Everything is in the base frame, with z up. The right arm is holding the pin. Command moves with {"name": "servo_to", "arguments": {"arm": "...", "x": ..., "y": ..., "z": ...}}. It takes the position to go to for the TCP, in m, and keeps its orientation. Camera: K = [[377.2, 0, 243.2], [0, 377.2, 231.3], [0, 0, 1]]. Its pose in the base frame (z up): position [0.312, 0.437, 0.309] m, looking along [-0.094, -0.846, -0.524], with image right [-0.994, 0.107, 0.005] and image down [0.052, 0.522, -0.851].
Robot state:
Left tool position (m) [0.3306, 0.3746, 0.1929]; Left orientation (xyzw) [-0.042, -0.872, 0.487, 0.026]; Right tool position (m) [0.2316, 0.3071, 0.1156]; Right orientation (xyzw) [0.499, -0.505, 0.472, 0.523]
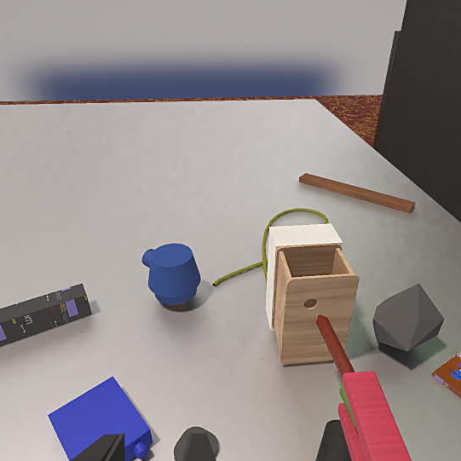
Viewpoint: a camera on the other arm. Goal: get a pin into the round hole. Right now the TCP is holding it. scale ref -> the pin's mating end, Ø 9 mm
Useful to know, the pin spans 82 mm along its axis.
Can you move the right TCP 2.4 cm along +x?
{"name": "servo_to", "arguments": {"arm": "right", "x": 0.2556, "y": 0.3071, "z": 0.1156}}

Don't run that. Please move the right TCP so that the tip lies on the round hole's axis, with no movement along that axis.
{"name": "servo_to", "arguments": {"arm": "right", "x": 0.2356, "y": 0.3071, "z": 0.1179}}
